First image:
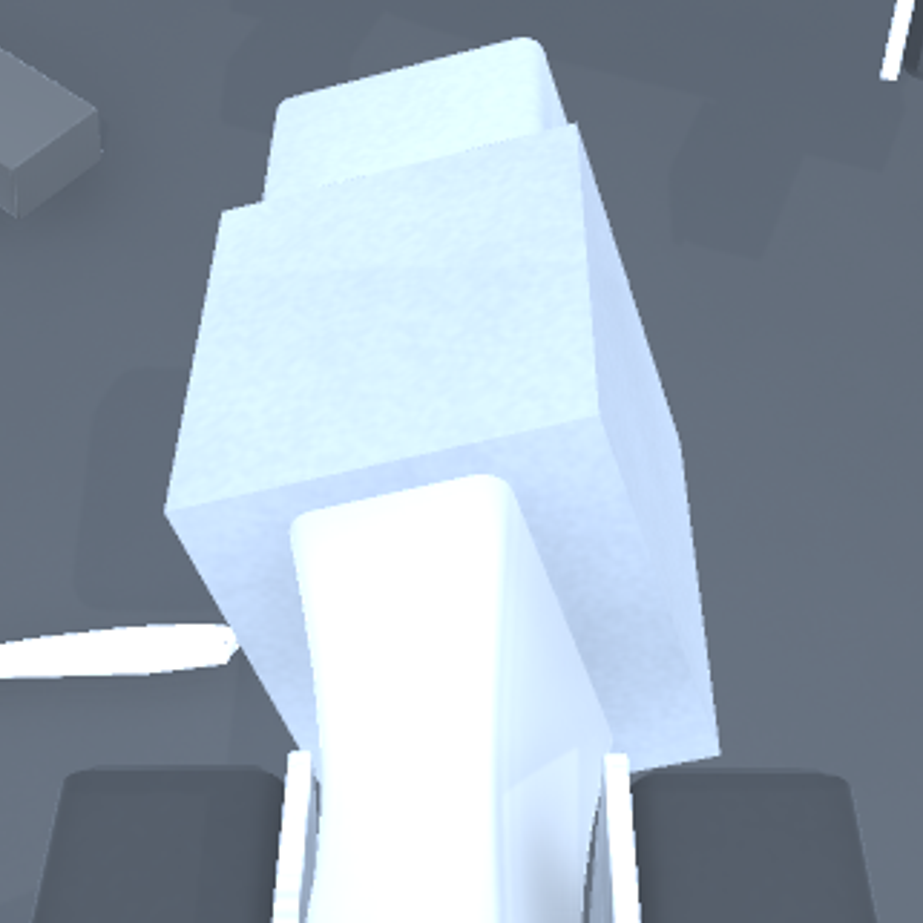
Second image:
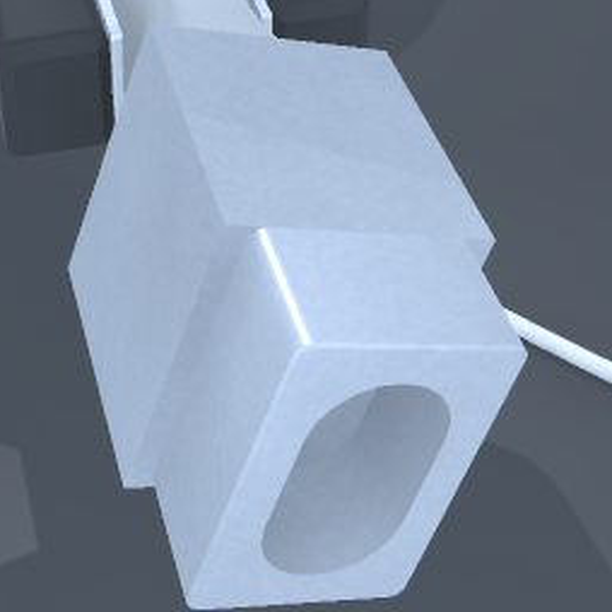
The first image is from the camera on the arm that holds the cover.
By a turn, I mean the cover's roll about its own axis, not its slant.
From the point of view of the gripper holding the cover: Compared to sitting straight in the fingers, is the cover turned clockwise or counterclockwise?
counterclockwise
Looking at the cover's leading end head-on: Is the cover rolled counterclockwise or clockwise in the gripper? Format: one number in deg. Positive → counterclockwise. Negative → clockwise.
-18
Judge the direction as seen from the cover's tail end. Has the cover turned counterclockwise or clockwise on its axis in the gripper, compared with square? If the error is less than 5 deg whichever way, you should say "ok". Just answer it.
counterclockwise
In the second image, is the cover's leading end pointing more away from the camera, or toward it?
toward
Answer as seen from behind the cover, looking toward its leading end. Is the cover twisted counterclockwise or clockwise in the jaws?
counterclockwise
